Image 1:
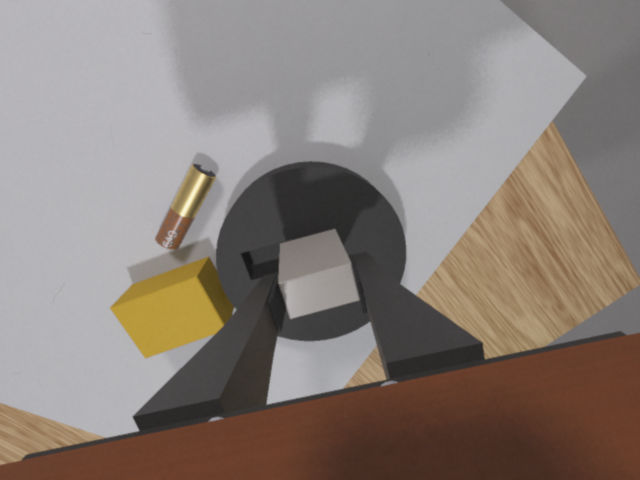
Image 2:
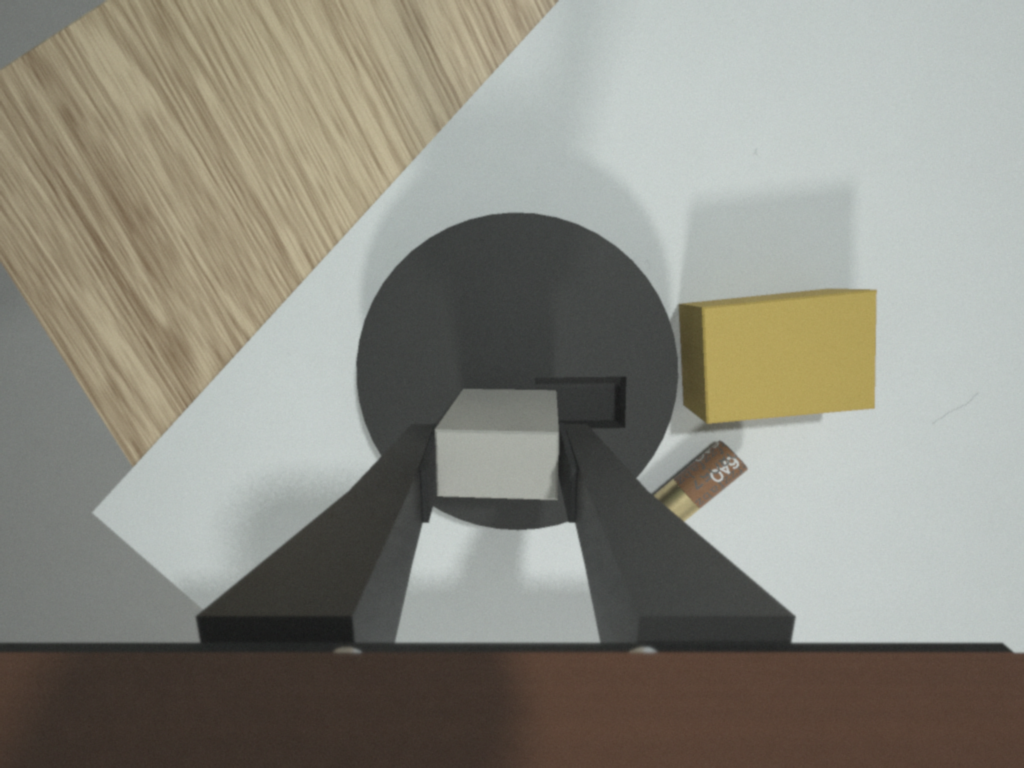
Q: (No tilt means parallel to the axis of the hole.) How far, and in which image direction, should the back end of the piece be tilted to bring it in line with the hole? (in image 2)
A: 2° to the right

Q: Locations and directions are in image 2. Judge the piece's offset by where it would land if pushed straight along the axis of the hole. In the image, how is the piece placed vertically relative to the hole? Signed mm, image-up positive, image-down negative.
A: -2.7 mm

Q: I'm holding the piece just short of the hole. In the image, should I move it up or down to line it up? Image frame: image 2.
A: up

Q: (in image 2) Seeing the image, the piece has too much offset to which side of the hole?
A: The left

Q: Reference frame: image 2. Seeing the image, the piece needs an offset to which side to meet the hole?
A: The right
